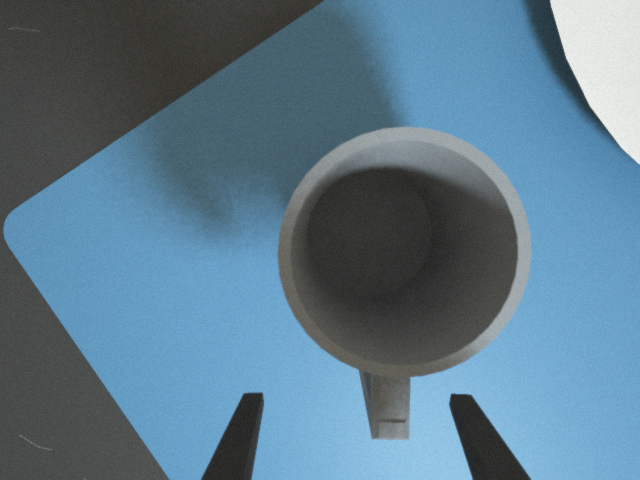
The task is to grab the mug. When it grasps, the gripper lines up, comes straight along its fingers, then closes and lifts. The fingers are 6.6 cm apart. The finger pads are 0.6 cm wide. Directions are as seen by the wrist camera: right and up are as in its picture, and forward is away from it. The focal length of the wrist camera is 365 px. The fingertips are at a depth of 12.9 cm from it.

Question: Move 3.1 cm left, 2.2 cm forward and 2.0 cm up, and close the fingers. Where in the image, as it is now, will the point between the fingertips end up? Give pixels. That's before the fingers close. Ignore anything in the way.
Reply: (276, 327)

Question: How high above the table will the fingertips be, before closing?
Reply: 3.7 cm

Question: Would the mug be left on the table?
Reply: Yes.

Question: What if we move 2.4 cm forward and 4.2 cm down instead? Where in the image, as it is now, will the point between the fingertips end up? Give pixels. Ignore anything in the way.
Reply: (350, 473)

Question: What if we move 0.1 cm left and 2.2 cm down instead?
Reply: (353, 460)

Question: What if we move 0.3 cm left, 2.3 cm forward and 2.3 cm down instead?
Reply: (343, 429)

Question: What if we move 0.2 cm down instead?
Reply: (356, 405)

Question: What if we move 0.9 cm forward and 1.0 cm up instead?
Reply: (353, 360)
